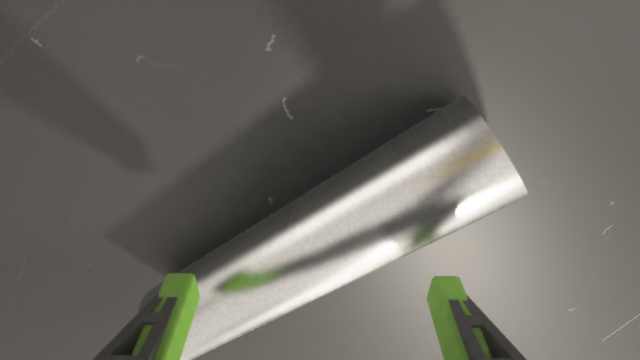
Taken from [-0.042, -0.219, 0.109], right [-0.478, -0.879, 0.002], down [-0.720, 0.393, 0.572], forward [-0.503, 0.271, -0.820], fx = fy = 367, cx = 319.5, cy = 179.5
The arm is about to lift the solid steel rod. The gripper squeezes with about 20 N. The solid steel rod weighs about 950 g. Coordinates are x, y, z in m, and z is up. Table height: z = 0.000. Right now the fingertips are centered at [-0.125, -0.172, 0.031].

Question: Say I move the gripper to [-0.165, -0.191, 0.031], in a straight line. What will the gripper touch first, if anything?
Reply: The solid steel rod

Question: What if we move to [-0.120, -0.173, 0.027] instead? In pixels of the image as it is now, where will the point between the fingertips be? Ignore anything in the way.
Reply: [308, 265]

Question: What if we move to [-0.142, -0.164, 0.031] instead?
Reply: [317, 321]

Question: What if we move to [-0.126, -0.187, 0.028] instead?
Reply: [357, 264]
